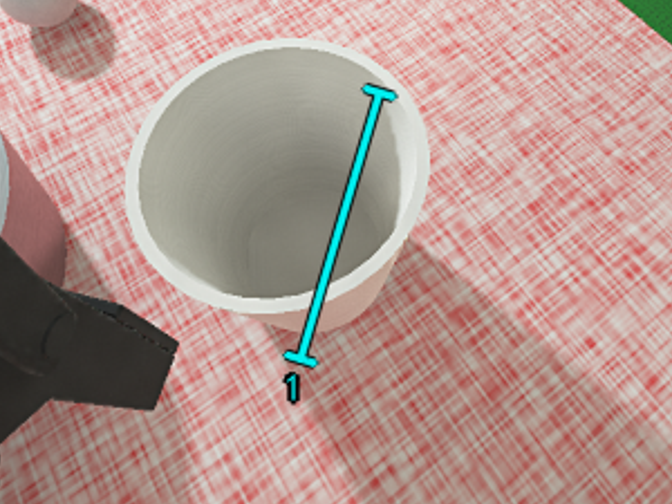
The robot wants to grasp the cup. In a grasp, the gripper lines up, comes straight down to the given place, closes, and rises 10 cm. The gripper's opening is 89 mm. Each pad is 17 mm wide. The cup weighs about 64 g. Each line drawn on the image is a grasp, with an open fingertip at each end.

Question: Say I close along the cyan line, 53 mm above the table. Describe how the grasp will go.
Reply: It's held firmly, and lifts cleanly.
